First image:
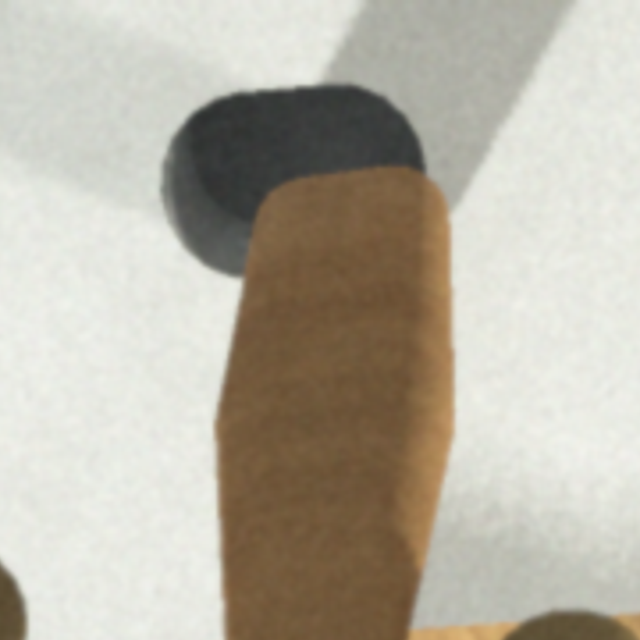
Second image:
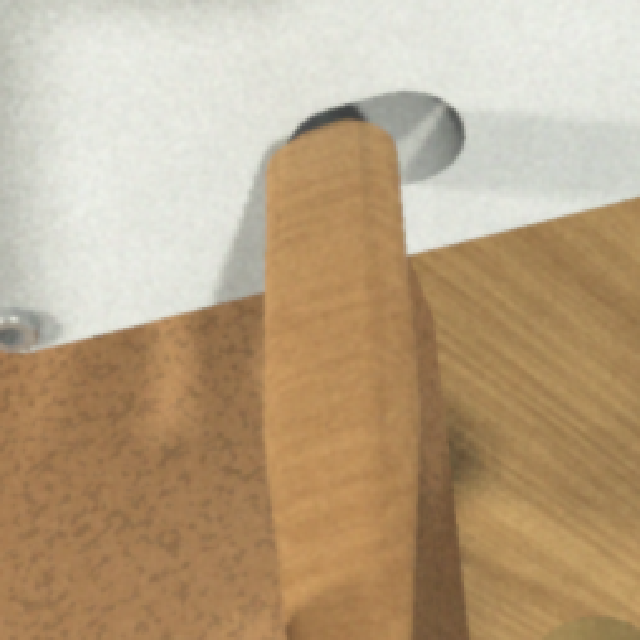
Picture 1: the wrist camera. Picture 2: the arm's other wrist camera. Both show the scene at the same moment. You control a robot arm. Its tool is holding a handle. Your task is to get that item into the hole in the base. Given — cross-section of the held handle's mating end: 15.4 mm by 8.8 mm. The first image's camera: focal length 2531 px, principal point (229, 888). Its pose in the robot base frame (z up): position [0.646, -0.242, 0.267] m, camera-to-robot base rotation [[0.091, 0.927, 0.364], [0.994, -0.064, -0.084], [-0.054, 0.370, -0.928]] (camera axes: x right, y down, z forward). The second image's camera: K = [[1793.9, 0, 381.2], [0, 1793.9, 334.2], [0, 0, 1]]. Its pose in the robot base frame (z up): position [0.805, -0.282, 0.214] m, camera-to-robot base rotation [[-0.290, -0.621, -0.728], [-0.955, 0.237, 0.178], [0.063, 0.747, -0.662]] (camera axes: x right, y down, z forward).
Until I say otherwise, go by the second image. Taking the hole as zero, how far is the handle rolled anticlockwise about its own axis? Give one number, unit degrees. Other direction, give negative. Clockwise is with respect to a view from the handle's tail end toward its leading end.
+3
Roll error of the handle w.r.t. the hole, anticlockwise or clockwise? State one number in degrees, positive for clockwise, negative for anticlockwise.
-3
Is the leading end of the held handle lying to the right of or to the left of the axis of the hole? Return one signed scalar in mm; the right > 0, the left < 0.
-5.1
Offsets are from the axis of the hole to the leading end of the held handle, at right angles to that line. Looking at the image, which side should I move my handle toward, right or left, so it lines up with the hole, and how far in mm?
Right, 5.1 mm
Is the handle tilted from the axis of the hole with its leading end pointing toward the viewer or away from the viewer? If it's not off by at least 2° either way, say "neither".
Away
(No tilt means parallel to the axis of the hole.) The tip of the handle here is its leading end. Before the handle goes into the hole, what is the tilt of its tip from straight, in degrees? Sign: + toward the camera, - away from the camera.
-9°
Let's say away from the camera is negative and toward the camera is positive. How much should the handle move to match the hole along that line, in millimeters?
-1.5 mm
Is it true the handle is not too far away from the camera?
Yes
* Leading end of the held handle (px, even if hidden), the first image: (353, 214)
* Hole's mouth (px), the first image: (293, 182)
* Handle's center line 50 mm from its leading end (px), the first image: (333, 440)
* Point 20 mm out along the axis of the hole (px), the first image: (284, 213)
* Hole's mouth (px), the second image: (375, 145)
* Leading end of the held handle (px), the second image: (331, 144)
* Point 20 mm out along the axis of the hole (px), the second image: (386, 270)
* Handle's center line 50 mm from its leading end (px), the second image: (342, 441)
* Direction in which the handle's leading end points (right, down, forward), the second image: [-0.04, -0.64, 0.77]
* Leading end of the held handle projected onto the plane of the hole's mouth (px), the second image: (330, 139)
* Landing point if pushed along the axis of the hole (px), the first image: (353, 212)
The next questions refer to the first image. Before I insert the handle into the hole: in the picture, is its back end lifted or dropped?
Dropped
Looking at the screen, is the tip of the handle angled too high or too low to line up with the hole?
Too high
